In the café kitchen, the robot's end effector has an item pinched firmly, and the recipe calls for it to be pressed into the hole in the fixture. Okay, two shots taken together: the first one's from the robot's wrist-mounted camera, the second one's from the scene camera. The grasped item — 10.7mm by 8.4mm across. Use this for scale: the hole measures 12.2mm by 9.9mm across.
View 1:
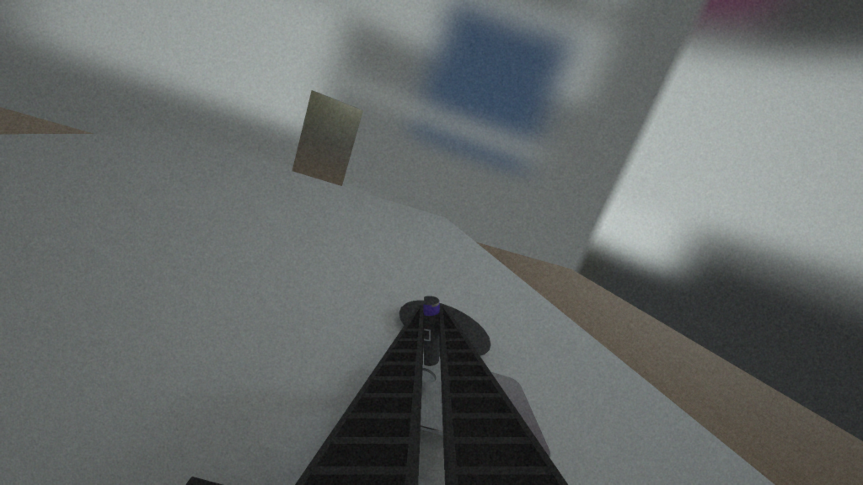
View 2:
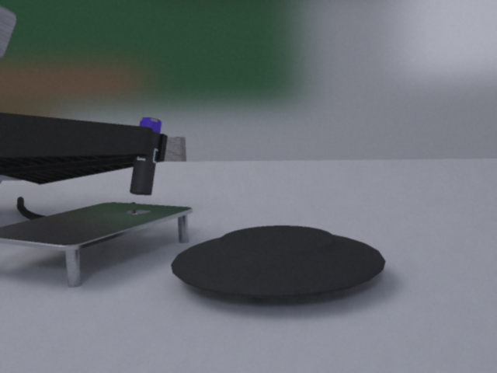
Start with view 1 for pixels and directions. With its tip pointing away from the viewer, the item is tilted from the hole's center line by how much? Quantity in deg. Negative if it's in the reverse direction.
6
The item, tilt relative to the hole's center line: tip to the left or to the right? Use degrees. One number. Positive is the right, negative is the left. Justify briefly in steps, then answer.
Tip at (429, 360)
30 mm back along its center line: (429, 312)
If it were straight, that would be at (447, 314)
The difference has a component of 17.6 px to the left
At about 1.85 px/mm, that's 17.6 / 1.85 = 9.5 mm
Its rear end leans asin(9.5 / 30) = 18° that way, so its tip points to the right
Answer: 18
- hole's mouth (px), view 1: (426, 375)
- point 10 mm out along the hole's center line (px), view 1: (431, 360)
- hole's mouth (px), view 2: (138, 211)
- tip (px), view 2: (140, 194)
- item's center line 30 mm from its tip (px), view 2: (149, 134)
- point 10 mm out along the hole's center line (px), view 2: (136, 191)
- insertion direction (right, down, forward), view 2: [0.03, 0.99, 0.14]
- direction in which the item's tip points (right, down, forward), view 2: [-0.11, 0.98, -0.16]
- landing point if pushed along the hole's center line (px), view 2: (141, 211)
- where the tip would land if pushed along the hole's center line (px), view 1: (424, 373)
